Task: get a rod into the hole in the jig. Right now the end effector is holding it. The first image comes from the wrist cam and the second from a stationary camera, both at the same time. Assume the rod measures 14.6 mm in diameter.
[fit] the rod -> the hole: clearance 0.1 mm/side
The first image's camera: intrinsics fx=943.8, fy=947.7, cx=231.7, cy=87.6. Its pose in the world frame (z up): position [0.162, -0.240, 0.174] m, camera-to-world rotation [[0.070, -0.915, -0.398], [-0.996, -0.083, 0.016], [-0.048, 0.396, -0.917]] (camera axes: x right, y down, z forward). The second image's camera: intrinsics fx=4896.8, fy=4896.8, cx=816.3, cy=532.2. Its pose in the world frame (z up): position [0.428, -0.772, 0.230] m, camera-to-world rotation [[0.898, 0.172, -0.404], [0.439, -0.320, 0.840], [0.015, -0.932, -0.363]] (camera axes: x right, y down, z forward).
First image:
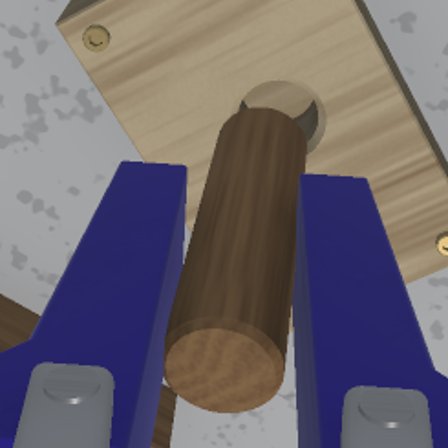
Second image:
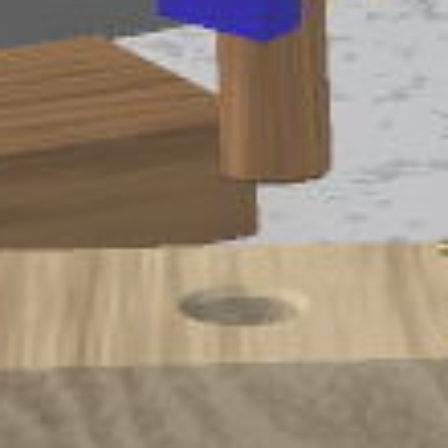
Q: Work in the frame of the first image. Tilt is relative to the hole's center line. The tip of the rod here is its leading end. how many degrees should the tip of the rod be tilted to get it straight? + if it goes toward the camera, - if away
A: -4°
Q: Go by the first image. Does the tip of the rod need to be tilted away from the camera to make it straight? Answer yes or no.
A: yes
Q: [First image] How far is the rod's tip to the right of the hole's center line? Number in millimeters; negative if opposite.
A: -2.6
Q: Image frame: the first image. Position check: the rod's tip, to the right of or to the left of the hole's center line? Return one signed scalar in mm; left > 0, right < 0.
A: 2.6
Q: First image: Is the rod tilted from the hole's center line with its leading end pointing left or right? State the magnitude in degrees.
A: Right, 4°
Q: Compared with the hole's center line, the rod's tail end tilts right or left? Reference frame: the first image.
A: Left
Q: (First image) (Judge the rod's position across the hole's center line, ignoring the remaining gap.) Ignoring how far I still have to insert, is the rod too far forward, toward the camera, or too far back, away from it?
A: It's too far forward.
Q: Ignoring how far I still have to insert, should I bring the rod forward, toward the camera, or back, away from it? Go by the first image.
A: I should bring it back.
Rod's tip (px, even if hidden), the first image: (262, 144)
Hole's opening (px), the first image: (278, 120)
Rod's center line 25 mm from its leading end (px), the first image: (245, 235)
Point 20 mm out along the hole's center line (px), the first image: (277, 173)
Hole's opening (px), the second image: (244, 304)
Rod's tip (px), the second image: (277, 175)
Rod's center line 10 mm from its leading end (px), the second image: (274, 101)
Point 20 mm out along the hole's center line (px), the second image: (239, 161)
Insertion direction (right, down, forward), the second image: [-0.02, 0.93, 0.36]
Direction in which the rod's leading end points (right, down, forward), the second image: [0.02, 0.96, 0.27]
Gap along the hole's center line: 17.9 mm
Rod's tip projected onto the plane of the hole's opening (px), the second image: (281, 303)
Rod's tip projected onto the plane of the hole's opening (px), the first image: (264, 99)
